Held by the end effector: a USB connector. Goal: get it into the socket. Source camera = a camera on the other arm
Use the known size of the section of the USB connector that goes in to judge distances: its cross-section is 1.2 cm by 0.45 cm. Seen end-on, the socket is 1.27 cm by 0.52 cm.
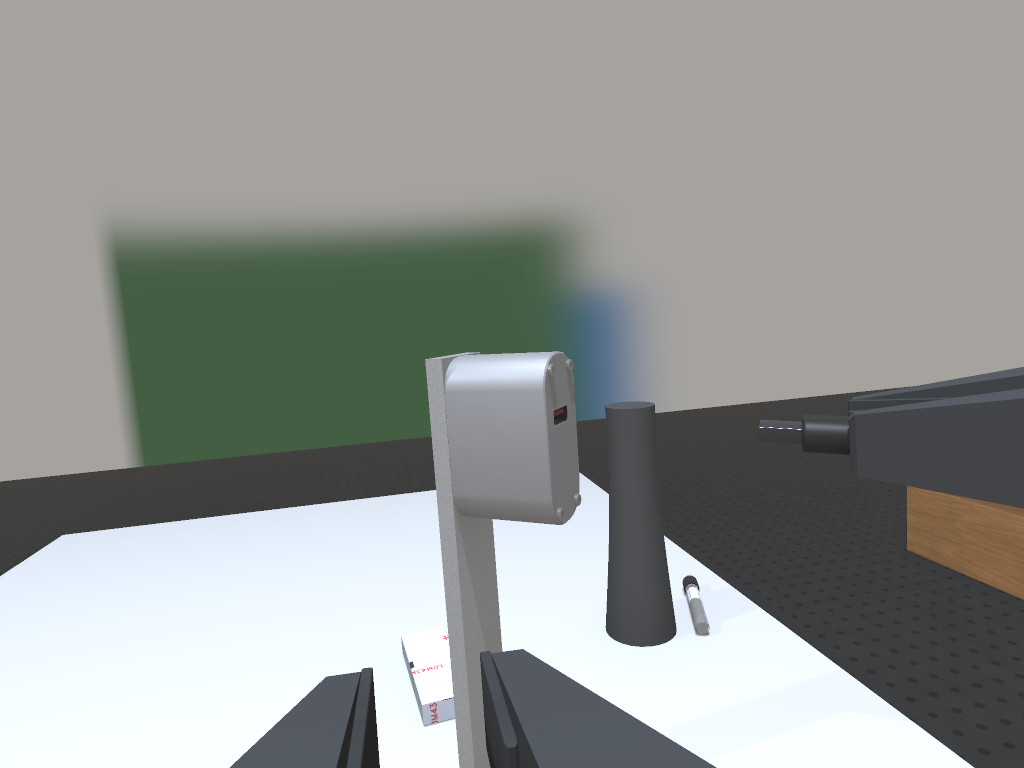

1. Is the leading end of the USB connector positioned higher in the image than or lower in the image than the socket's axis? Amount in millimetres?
4.1 mm lower
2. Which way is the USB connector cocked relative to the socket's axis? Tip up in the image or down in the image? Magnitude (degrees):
2° up
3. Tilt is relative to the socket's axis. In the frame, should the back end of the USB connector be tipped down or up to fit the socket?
up
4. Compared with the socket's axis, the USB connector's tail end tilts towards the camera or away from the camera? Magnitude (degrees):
3° away
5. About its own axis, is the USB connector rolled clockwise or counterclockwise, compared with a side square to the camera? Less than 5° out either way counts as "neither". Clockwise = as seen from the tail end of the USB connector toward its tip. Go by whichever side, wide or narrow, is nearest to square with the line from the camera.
counterclockwise
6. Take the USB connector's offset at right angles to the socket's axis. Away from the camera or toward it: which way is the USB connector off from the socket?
away
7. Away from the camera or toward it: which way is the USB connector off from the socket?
away
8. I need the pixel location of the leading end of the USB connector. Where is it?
(759, 430)
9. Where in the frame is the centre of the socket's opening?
(560, 415)
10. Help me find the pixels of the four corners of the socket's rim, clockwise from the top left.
(553, 410), (566, 405), (567, 419), (554, 426)
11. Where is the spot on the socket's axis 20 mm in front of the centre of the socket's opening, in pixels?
(616, 415)
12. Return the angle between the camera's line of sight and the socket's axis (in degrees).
68
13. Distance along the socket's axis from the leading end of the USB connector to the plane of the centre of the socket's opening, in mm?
63.7 mm
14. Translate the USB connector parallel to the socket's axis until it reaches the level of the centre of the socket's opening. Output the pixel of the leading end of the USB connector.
(564, 427)
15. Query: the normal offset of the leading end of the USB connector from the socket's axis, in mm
5.8
